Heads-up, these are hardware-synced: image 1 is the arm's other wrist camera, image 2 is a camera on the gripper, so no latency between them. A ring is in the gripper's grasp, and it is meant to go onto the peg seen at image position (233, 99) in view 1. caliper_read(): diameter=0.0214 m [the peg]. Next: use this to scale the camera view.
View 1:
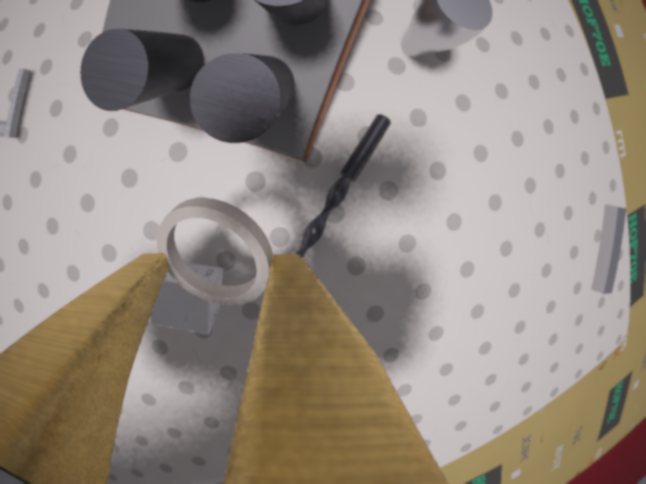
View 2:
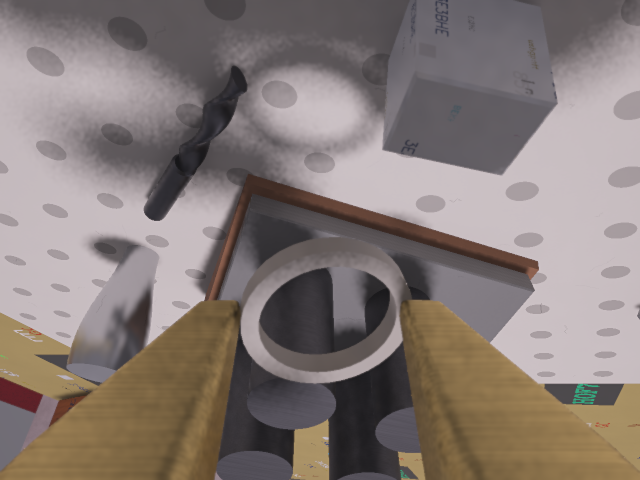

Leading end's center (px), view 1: (216, 250)
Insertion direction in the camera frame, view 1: [0.00, -0.51, 0.86]
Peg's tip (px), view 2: (291, 404)
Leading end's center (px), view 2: (324, 306)
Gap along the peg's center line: 4.0 mm
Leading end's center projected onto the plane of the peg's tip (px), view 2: (324, 291)
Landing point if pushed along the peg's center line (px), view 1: (220, 242)
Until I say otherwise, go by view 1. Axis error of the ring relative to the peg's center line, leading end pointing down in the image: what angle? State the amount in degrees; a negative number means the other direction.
-4.8
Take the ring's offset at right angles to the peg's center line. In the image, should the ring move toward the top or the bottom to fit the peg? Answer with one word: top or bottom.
top
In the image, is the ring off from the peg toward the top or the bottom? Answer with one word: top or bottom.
bottom
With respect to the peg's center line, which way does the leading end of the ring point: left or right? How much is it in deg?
8.3° right
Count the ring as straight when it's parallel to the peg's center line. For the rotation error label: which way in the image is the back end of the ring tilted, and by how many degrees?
Left, 8.3°
